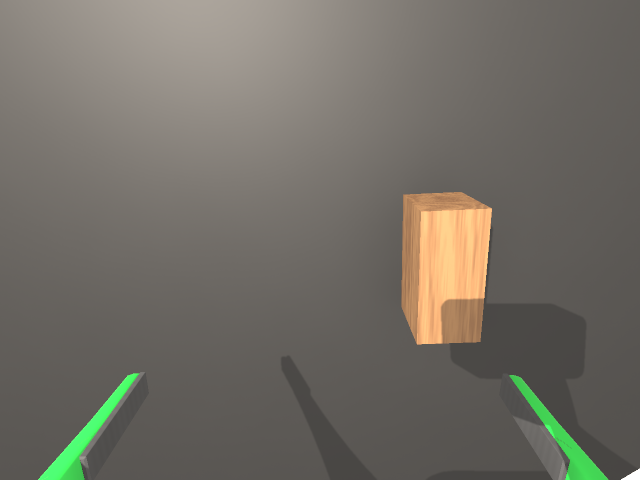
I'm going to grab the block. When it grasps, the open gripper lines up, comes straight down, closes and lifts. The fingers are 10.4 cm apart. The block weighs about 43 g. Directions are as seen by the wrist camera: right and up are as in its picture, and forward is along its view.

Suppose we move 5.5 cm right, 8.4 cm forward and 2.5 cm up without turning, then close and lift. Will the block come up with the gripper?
Yes

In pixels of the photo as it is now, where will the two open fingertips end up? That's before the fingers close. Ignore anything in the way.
(328, 273) and (532, 273)
